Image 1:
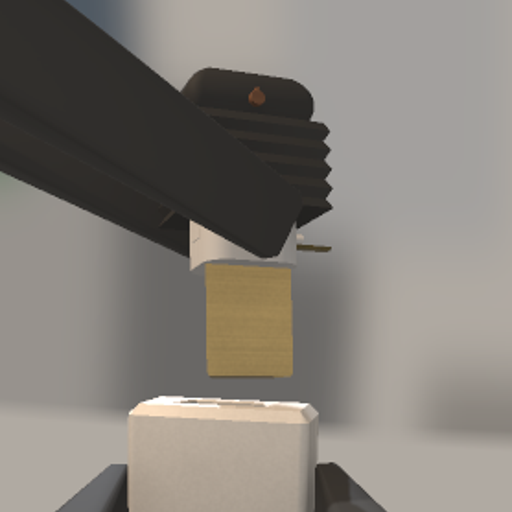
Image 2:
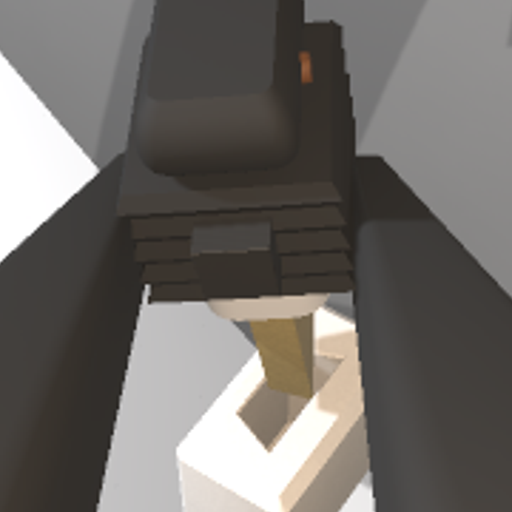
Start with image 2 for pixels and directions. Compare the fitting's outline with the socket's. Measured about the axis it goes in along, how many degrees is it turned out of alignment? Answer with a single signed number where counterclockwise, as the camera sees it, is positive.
+32 degrees
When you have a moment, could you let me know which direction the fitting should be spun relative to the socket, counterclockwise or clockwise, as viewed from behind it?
Clockwise
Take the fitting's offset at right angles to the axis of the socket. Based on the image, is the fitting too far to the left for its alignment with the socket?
No
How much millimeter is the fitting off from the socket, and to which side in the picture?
1 mm to the right
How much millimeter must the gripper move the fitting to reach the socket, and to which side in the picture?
1 mm to the left
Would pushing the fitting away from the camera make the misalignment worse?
Yes
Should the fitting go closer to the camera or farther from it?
Closer
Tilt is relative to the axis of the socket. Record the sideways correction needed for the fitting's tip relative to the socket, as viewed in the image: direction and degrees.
Left, 9°
